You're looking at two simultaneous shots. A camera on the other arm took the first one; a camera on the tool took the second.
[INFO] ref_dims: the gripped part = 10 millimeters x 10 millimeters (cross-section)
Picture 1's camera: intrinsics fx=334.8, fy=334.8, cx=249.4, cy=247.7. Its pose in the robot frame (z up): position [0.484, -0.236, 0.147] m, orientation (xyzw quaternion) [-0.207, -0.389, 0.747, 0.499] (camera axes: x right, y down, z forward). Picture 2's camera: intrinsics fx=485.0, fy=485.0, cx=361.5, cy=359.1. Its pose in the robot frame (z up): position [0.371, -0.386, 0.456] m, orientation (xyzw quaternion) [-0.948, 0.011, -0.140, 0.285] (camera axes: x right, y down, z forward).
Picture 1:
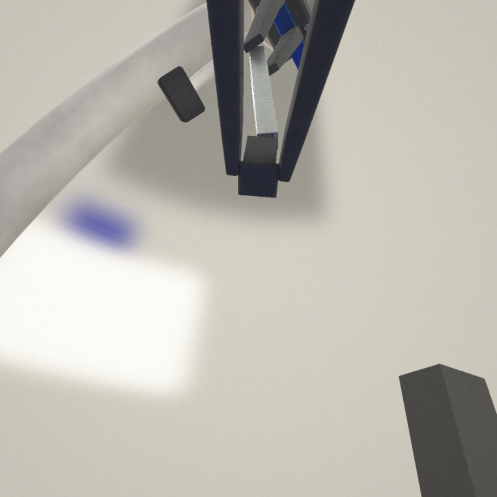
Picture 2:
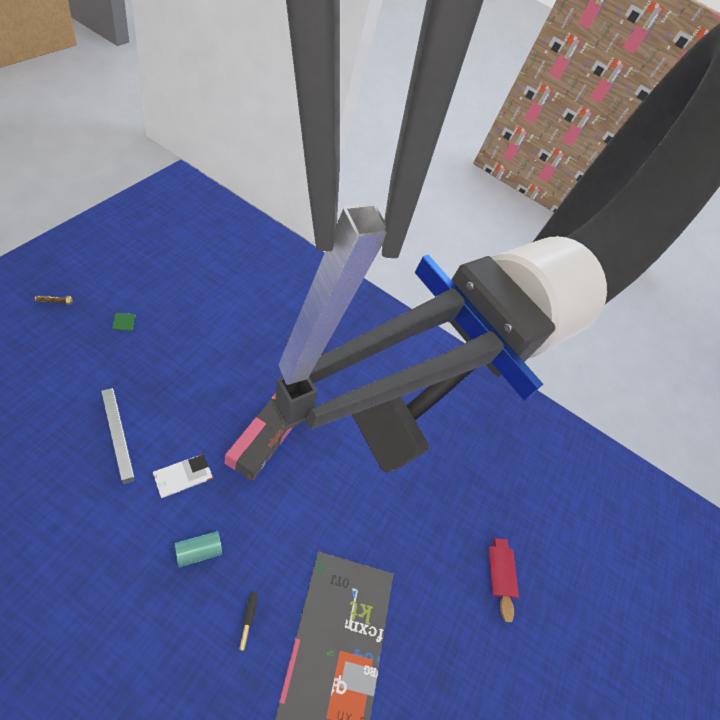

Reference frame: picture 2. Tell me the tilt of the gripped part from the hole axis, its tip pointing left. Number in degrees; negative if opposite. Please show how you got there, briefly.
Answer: Tip at (293, 371)
50 mm back along its center line: (324, 307)
If it were straight, that would be at (303, 295)
The difference has a component of 22.6 px right
At about 3.02 px/mm, that's 22.6 / 3.02 = 7.5 mm
Its tail end leans asin(7.5 / 50) = 9° that way, so its tip points left
Final answer: 9

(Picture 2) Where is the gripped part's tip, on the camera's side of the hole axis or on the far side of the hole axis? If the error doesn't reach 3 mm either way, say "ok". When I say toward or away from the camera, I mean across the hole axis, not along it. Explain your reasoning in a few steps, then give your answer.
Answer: Picture 2: tip at (293, 371), hole at (297, 385)
Picture 1: tip at (267, 142), hole at (261, 150)
Let g be the gap along the axis, d the offset away from picture 2's camera, and s the offset to the right in picture 2
s ≈ -2.5 mm
In picture 2 it looks 5.6 mm out along the axis: 0.49 g + 0.87 d + 0.01 s = 5.6
In picture 1 it looks 2.2 mm across the axis (right is positive): 0.79 d - 0.61 s = 2.2
Solving: g = 10.0 mm, d = 0.9 mm
Final answer: ok

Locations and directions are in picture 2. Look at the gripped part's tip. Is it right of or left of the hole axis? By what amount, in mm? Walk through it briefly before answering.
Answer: Tip at (293, 371), hole at (297, 385)
Gap along the axis ≈ 10.0 mm
Pushed straight in, it lands at (291, 383)
Its miss has a component of 5.8 px left
Scale that way ≈ 2.31 px/mm
Offset = 5.8 / 2.31 = 2.5 mm
Final answer: 2.5 mm left

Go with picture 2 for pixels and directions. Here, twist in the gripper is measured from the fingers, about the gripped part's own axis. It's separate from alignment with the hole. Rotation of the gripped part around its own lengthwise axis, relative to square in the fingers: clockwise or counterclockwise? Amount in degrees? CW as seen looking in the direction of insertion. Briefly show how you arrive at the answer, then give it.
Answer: Across its tip, its midline runs from (282, 374) to (304, 368)
Square in the fingers, that would run from (281, 368) to (304, 373)
So it's rolled about 30° counterclockwise
Final answer: 30 degrees counterclockwise

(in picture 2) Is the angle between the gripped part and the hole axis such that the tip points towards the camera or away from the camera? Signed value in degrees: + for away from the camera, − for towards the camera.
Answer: 4

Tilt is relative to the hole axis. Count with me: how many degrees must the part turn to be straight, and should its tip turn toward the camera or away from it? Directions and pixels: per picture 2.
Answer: 4 degrees, toward the camera.
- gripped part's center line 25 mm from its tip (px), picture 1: (264, 113)
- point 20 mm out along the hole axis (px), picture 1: (264, 128)
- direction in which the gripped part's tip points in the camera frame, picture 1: [0.04, 0.80, -0.61]
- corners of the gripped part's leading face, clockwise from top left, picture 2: (277, 364), (299, 358), (308, 378), (286, 385)
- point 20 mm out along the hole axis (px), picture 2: (300, 361)
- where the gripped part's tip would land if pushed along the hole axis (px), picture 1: (266, 153)
